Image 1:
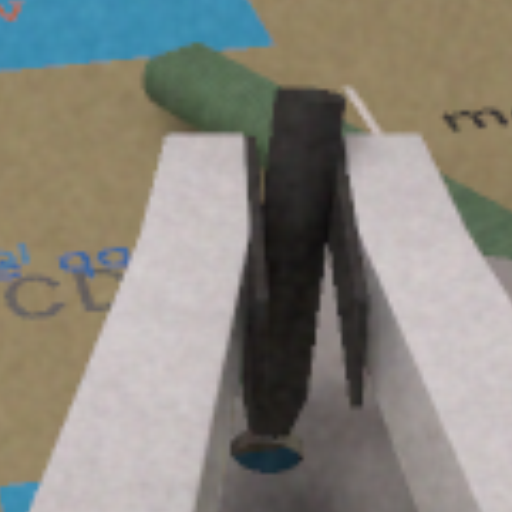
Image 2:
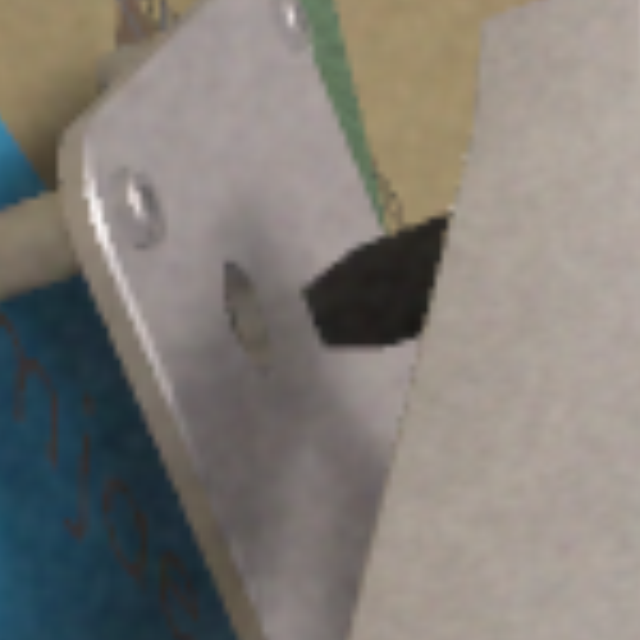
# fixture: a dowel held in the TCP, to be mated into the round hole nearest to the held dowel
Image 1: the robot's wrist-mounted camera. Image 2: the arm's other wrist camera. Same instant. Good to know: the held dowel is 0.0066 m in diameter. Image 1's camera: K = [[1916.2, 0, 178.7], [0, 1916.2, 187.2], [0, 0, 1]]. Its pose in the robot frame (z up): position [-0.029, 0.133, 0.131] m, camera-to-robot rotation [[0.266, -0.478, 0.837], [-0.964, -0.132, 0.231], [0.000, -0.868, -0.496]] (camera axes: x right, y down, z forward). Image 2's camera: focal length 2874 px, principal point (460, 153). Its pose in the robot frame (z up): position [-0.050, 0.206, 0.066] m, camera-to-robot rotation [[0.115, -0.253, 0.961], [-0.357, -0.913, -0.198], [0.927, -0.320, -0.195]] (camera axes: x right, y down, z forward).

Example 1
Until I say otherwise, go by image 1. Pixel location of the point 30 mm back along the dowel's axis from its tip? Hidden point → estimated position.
(306, 129)
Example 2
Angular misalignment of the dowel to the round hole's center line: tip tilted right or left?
left
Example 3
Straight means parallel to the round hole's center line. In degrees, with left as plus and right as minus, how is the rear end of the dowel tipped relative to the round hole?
-5°
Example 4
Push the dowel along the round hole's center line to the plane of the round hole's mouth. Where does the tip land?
(268, 469)
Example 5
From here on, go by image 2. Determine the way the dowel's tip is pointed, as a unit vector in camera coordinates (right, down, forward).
[-0.93, 0.35, -0.08]
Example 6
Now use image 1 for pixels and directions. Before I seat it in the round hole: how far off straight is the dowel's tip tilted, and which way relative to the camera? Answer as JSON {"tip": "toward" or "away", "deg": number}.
{"tip": "toward", "deg": 15}
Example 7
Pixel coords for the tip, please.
(269, 430)
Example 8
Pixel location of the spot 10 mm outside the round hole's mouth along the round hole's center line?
(270, 366)
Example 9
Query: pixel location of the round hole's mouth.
(267, 449)
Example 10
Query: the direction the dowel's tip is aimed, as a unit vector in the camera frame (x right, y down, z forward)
[-0.10, 0.96, 0.26]
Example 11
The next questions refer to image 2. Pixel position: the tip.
(313, 319)
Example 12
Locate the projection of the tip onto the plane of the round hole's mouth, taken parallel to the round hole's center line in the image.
(243, 343)
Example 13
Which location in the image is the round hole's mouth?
(247, 317)
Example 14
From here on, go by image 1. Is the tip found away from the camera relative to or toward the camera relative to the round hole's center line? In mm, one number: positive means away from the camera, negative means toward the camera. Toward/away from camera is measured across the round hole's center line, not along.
-3
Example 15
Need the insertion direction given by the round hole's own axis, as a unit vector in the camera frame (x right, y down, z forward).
[0.00, 0.87, 0.50]
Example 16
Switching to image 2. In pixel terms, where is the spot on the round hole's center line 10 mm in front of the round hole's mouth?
(393, 267)
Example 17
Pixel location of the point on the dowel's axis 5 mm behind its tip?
(388, 291)
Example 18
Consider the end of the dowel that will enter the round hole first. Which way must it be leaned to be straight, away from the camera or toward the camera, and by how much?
Away from the camera, 16°
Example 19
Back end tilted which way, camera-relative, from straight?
Away from the camera.
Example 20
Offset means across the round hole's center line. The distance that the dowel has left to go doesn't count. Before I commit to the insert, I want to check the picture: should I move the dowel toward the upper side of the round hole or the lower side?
Move it toward the upper side in the picture.
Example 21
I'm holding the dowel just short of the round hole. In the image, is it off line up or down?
down
